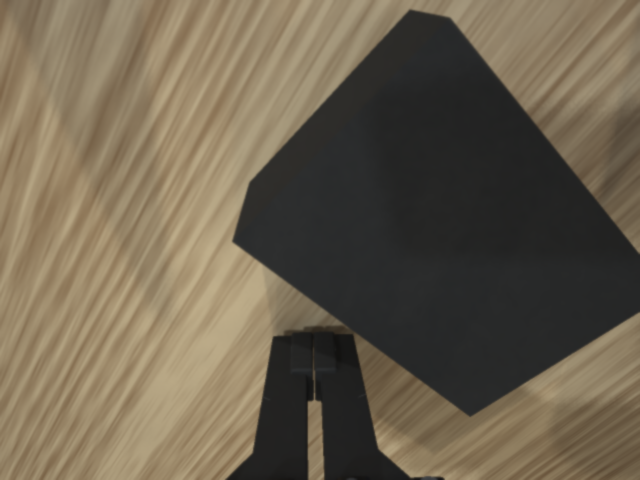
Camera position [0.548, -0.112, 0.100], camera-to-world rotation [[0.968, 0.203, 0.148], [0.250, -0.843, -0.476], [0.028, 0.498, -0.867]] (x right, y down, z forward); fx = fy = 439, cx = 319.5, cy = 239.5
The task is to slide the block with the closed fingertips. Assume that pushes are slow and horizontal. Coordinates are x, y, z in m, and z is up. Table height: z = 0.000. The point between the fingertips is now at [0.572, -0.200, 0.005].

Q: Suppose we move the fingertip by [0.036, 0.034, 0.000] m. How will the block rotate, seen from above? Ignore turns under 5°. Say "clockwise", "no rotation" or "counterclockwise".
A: counterclockwise

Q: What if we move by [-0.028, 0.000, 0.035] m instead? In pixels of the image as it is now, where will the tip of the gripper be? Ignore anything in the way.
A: [186, 439]

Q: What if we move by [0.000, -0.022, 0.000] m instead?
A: [296, 397]
